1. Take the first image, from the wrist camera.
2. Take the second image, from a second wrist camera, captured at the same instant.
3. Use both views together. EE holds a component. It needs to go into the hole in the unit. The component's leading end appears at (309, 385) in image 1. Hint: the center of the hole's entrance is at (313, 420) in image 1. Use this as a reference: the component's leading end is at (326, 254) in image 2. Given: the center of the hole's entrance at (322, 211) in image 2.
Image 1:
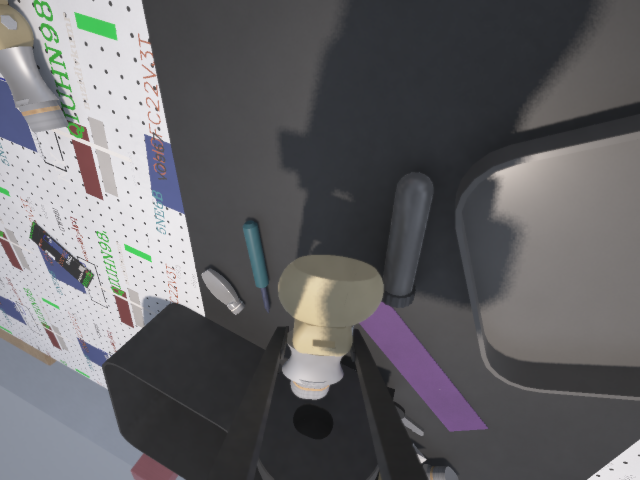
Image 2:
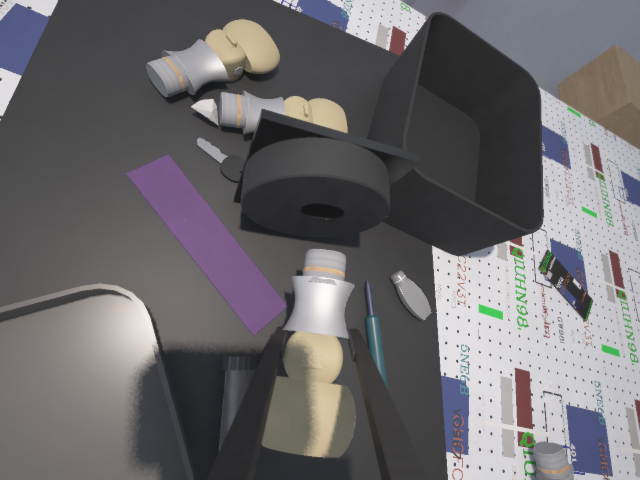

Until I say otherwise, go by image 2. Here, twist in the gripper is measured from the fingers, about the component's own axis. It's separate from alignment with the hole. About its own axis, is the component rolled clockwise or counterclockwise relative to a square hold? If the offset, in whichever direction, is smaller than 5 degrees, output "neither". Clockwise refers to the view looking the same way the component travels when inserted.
neither
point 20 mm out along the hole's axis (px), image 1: (313, 403)
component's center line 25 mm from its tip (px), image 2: (320, 296)
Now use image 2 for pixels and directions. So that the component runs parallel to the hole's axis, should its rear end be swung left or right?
right
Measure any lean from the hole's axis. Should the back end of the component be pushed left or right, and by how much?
Right, 6°
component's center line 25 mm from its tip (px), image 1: (314, 362)
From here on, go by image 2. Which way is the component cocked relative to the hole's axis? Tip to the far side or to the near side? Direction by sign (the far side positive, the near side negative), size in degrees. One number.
4
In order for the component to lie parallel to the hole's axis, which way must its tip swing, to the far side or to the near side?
near side
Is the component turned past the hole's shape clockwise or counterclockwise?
counterclockwise
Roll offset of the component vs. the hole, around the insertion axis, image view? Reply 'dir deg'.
ccw 20
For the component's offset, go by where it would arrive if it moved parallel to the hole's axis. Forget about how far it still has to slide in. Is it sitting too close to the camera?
No
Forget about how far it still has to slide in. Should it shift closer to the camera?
Yes
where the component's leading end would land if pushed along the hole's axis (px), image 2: (327, 218)
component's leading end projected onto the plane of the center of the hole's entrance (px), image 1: (309, 405)
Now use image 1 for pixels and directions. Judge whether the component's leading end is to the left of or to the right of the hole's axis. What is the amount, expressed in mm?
3 mm left
